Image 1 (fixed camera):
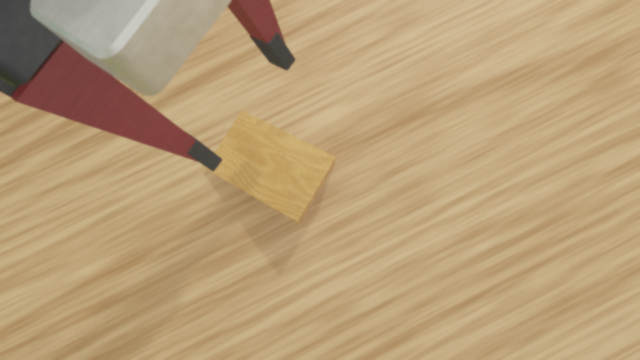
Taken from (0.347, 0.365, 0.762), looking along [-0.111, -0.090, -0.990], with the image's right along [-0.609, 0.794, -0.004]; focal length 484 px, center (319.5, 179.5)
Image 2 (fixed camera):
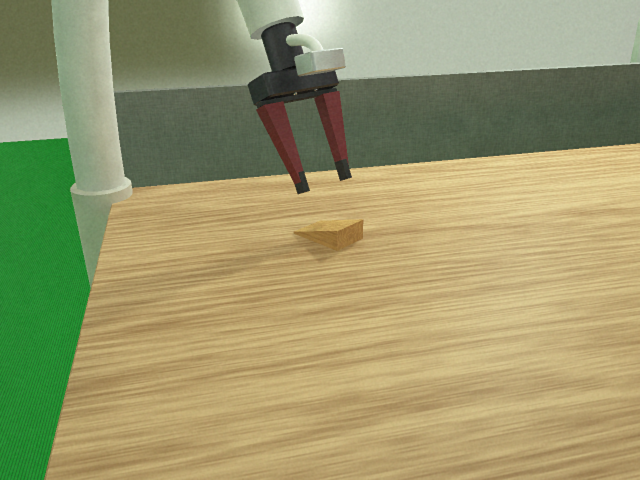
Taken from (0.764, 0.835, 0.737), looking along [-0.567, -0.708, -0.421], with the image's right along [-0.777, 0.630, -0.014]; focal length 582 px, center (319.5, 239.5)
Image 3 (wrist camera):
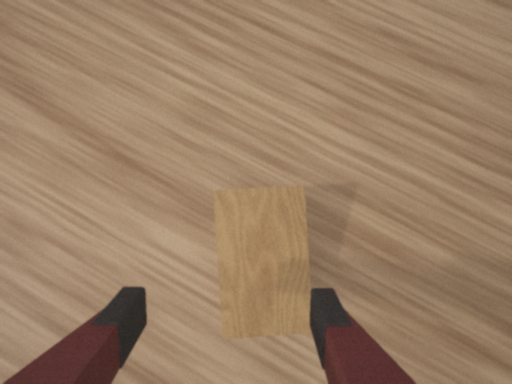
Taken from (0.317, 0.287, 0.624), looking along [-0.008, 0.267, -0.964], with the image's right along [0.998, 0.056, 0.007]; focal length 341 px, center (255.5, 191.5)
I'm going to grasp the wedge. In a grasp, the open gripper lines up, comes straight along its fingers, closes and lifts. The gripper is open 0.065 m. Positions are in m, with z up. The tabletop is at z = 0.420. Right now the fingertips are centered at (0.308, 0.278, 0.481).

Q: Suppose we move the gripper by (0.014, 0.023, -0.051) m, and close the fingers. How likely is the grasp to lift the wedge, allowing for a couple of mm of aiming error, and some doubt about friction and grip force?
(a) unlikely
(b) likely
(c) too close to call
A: b

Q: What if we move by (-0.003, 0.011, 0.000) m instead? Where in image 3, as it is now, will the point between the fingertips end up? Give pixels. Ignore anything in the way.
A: (222, 278)

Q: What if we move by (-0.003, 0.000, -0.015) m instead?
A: (224, 304)

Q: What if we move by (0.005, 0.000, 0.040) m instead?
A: (236, 315)
